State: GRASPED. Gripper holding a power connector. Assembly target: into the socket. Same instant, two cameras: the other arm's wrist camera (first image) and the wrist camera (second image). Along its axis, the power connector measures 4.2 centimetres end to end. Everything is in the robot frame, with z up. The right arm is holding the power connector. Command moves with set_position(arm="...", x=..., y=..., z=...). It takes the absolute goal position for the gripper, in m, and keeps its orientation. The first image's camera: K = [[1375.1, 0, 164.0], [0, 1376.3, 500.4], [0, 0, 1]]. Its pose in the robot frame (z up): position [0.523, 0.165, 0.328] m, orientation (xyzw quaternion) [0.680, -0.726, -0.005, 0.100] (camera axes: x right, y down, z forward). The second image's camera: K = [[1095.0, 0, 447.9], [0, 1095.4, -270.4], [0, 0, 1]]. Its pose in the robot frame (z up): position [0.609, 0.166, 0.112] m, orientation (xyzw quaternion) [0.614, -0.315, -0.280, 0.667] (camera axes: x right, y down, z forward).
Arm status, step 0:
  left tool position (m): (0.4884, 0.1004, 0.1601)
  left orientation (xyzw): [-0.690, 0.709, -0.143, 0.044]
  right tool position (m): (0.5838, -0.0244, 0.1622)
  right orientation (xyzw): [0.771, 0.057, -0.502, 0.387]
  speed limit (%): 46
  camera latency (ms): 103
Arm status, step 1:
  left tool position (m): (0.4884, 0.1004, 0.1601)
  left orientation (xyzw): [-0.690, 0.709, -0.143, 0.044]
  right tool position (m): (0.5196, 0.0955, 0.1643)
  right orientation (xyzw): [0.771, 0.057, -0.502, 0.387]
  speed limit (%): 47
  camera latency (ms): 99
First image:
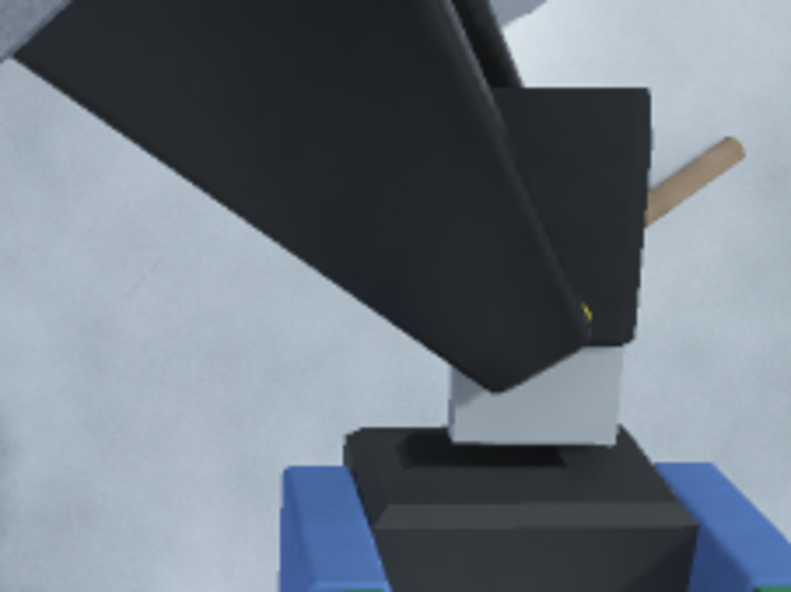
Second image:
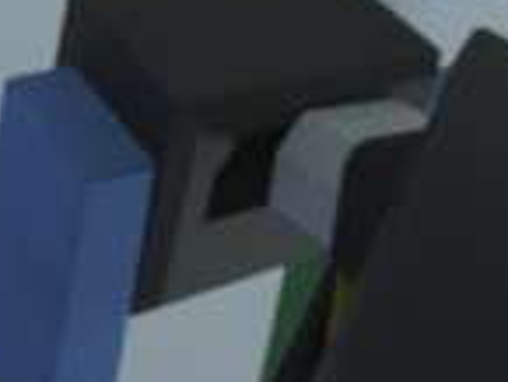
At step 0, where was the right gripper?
(0.5838, -0.0244, 0.1622)
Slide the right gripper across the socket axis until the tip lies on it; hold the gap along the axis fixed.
set_position(arm="right", x=0.5195, y=0.1021, z=0.1646)
